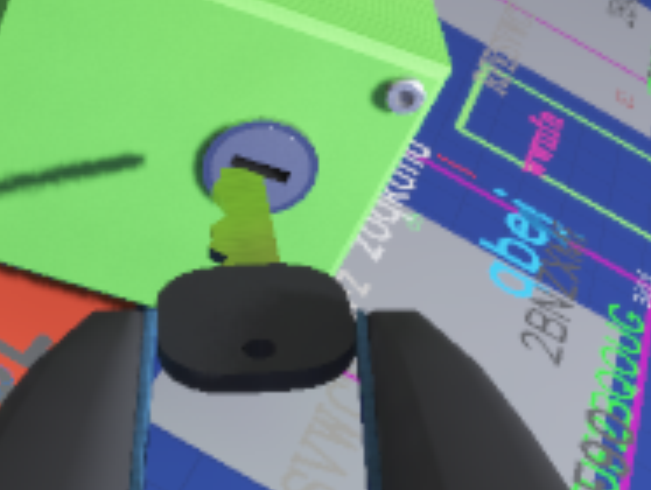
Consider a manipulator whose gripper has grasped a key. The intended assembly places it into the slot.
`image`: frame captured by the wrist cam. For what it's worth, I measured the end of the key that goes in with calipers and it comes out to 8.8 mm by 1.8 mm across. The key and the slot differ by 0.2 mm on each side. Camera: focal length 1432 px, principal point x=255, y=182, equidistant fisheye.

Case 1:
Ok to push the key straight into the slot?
Not yet. Tilt the key's rear end 3° left and 8° farther from the camera, pivoting on its tip. Roll it 23° clockwise, as seen from its rear end. Move the key 4.4 mm right and 6.0 mm farther from the camera. Then slide it straight in.
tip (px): x=230, y=173
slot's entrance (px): x=260, y=169
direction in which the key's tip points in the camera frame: [-0.09, -0.47, 0.88]
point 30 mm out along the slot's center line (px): x=269, y=300
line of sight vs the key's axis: 28°
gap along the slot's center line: 9.1 mm
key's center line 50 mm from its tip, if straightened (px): x=240, y=428
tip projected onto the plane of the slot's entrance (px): x=228, y=137
